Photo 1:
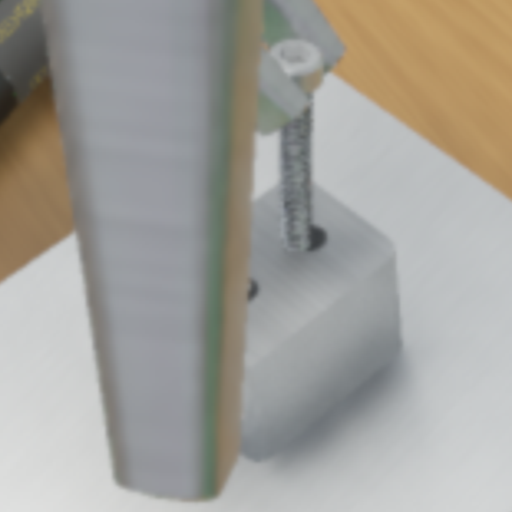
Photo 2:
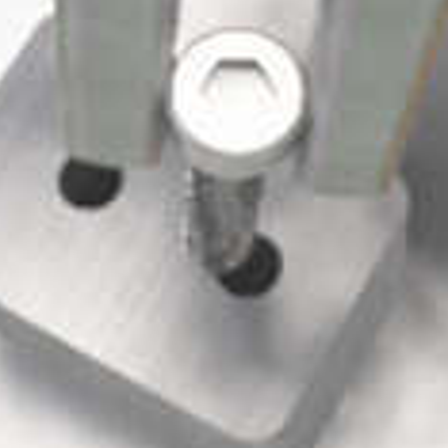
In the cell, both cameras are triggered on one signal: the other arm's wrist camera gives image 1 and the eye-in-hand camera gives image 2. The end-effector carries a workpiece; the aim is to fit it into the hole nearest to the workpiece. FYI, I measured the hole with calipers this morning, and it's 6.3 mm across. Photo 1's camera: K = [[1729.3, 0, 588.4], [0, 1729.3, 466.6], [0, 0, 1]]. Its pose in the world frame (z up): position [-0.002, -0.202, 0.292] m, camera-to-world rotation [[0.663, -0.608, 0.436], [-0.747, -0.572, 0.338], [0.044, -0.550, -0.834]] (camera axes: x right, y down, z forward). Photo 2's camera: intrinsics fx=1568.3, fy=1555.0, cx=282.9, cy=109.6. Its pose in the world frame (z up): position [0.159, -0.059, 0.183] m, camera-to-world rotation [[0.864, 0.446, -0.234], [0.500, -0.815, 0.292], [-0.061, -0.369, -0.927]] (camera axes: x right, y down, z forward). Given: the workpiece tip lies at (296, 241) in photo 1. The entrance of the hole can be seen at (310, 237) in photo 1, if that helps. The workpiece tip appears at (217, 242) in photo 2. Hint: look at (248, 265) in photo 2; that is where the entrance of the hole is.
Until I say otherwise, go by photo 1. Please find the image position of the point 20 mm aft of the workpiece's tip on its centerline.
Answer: (295, 156)

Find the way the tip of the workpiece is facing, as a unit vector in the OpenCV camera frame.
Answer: [-0.12, 0.64, 0.76]

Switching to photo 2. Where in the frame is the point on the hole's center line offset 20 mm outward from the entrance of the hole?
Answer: (227, 195)

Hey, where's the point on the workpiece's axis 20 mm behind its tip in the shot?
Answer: (225, 181)

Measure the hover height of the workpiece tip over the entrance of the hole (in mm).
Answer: 1

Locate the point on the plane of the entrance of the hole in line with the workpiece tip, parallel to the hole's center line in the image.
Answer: (219, 246)

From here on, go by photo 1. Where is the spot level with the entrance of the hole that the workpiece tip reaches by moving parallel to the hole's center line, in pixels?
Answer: (297, 246)

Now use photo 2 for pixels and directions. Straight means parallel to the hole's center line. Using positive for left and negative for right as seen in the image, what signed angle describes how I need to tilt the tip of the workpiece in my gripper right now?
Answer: -6.2°

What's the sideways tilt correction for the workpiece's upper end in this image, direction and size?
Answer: Left, 6.2°

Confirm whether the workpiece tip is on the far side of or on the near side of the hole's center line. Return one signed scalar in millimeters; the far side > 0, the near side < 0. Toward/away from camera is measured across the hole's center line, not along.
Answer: 3

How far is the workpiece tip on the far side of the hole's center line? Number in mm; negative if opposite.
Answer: 3

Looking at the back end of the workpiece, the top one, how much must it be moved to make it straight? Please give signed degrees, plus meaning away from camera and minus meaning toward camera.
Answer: +5.3°

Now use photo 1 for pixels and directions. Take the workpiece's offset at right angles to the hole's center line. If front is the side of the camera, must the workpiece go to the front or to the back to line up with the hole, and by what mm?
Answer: To the back, 2 mm.

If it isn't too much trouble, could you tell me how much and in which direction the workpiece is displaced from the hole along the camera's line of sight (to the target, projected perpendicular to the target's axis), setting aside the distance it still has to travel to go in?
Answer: 2 mm toward the camera

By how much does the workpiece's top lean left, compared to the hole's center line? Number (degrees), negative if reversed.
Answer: -5.8

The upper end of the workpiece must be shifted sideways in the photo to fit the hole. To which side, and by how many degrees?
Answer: Left, 5.8°
